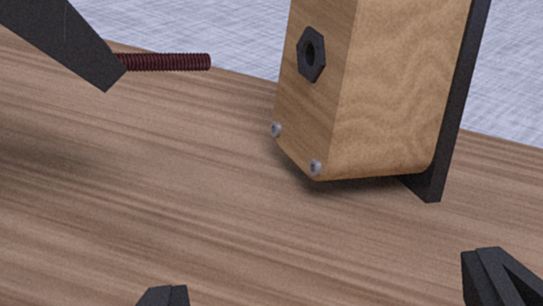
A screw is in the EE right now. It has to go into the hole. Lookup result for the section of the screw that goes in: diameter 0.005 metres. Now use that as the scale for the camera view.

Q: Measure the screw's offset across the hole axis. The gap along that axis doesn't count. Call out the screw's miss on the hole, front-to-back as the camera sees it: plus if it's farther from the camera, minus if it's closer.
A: -4.8 mm
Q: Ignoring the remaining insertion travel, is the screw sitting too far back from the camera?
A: No.
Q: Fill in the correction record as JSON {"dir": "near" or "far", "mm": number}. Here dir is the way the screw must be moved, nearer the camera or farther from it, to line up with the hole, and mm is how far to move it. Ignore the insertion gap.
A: {"dir": "far", "mm": 4.8}
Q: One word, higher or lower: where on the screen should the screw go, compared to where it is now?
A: higher
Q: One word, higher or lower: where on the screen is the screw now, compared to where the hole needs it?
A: lower
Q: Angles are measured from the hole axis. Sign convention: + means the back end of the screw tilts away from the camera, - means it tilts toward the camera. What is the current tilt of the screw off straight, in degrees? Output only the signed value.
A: -2
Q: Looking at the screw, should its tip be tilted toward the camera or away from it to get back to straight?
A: toward
